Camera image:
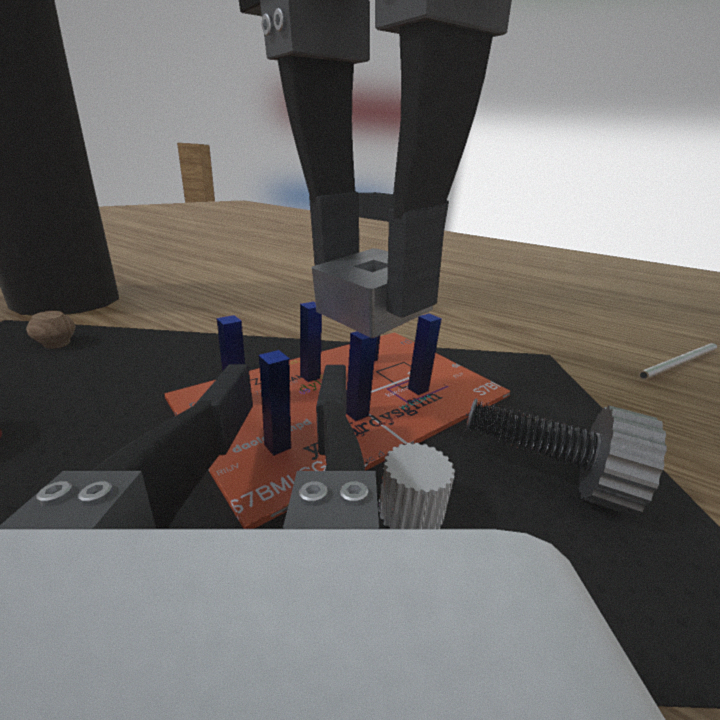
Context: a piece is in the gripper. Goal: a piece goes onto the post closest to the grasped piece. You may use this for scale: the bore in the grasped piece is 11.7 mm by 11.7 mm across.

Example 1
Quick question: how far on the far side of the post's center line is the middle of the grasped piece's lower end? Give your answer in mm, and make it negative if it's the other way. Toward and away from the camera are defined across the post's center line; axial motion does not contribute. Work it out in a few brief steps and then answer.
Leading end at [374, 310], post at [363, 334]
Gap along the axis ≈ 10.3 mm
Pushed straight on, it lands at [372, 332]
Its miss has a component of 2.7 px away from the camera
Scale that way ≈ 0.87 px/mm
Offset = 2.7 / 0.87 = 3.1 mm
=> 3.1

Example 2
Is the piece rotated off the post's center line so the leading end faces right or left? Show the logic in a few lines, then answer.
Leading end at [374, 310]
10 mm back along its center line: [373, 288]
If it were straight, that would be at [376, 288]
The difference has a component of 2.5 px left
At about 2.36 px/mm, that's 2.5 / 2.36 = 1.1 mm
Its top leans asin(1.1 / 10) = 6° that way, so its leading end points right
=> Right

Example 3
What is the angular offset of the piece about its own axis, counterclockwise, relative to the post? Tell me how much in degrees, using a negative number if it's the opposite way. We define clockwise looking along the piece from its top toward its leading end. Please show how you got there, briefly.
Across its leading end, its midline runs from [341, 324] to [402, 298]
Matched to the post, that would run from [339, 323] to [404, 298]
So it's rolled about 4° counterclockwise
=> 4

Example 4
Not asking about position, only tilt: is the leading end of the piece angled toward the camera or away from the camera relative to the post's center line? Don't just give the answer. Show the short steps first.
Leading end at [374, 310]
10 mm back along its center line: [373, 288]
If it were straight, that would be at [376, 288]
The difference has a component of 0.6 px toward the camera
At about 0.67 px/mm, that's 0.6 / 0.67 = 0.9 mm
Its top leans asin(0.9 / 10) = 5° that way, so its leading end points away from the camera
=> Away

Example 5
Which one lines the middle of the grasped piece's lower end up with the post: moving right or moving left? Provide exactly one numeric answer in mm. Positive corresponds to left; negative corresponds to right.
3.7

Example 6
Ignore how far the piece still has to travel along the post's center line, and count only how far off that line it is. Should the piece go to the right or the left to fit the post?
It should go to the left.

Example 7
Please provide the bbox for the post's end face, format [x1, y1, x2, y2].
[350, 329, 377, 339]

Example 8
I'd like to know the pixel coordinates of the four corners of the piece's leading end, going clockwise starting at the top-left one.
[314, 311], [375, 288], [434, 309], [372, 339]

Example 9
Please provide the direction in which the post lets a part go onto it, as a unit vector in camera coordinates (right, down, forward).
[-0.07, 0.88, 0.47]

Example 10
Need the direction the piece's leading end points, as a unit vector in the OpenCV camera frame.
[0.04, 0.84, 0.54]

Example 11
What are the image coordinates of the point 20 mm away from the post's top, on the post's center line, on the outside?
[367, 290]
